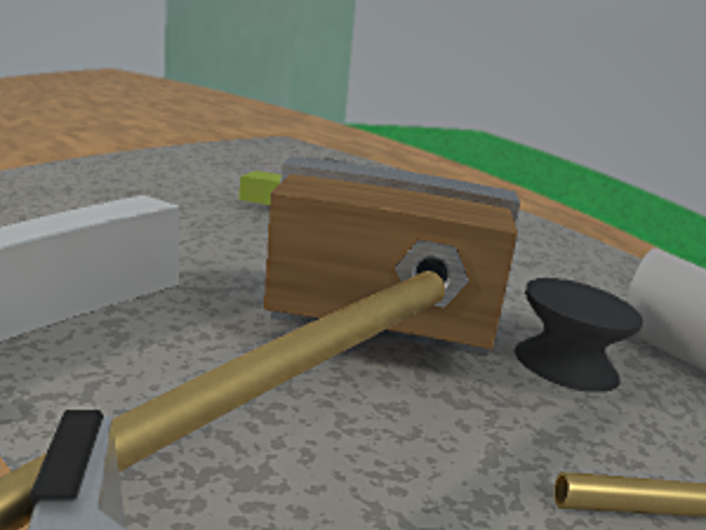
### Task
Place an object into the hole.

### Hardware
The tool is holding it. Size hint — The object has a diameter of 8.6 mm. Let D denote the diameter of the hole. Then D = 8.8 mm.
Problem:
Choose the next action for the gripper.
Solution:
Swing the object's rear end 30.4 degrees right, pivoting on its tip. Then slide it straight in.

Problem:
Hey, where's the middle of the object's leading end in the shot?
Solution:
(430, 287)

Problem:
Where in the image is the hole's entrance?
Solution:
(431, 274)

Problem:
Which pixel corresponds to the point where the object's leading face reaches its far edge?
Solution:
(429, 302)

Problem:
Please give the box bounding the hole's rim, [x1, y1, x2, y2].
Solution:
[415, 259, 448, 289]

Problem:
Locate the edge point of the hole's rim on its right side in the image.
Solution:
(448, 276)

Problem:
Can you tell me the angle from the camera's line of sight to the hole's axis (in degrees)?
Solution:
18.6 degrees

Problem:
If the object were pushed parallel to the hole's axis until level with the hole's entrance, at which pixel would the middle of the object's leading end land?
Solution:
(431, 274)

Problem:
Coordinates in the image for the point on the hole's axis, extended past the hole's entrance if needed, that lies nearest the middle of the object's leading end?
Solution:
(431, 287)

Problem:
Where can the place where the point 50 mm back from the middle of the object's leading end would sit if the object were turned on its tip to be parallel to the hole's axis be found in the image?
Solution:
(424, 374)
